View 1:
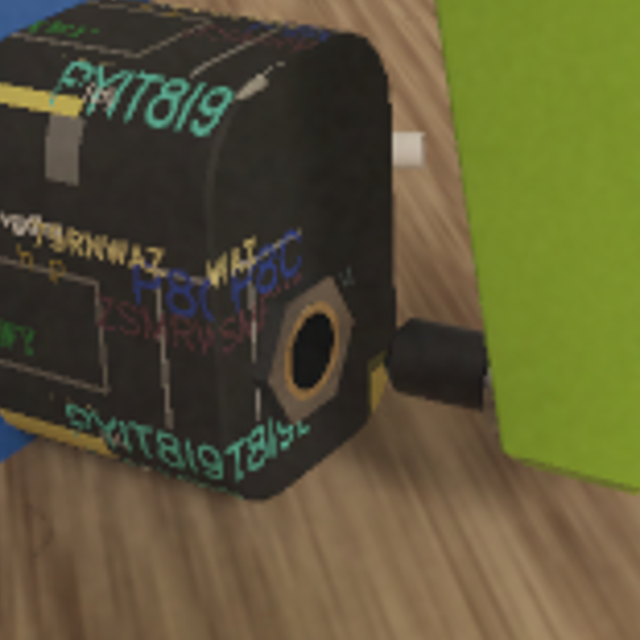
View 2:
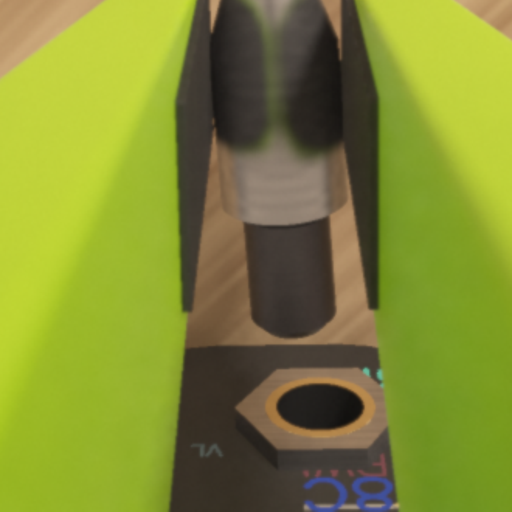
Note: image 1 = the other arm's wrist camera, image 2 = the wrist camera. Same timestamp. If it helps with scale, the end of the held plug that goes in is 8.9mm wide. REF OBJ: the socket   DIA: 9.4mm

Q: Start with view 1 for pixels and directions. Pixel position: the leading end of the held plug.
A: [397, 353]

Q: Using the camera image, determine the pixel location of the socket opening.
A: [312, 351]

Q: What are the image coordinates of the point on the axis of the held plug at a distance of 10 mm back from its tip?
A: [476, 370]

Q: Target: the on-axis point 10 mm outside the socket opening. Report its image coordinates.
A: [385, 369]

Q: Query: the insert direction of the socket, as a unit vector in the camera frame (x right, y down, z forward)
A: [-0.81, -0.24, 0.53]

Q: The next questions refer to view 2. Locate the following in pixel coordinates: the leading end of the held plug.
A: [294, 324]

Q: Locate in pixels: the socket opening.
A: [320, 406]

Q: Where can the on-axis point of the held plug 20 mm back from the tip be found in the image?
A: [280, 143]

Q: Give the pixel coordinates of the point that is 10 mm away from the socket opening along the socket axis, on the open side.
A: [319, 320]

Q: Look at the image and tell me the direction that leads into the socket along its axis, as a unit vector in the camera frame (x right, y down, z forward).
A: [0.02, 0.98, 0.21]

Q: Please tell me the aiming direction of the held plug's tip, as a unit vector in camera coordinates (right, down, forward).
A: [0.07, 0.97, 0.21]

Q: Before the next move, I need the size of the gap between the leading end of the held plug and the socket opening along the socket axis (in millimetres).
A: 10

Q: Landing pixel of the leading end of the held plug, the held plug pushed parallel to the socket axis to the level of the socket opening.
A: [295, 411]

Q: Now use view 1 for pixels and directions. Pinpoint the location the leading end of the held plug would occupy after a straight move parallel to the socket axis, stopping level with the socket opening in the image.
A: [323, 335]

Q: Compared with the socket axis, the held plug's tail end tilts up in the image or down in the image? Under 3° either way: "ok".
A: ok

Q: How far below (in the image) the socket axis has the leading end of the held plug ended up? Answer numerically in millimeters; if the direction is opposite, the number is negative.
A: -2

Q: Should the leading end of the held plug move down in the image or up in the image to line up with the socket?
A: Down

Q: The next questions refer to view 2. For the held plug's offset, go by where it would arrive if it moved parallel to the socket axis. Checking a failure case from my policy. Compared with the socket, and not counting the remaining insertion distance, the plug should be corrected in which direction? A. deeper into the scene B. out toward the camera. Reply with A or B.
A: A
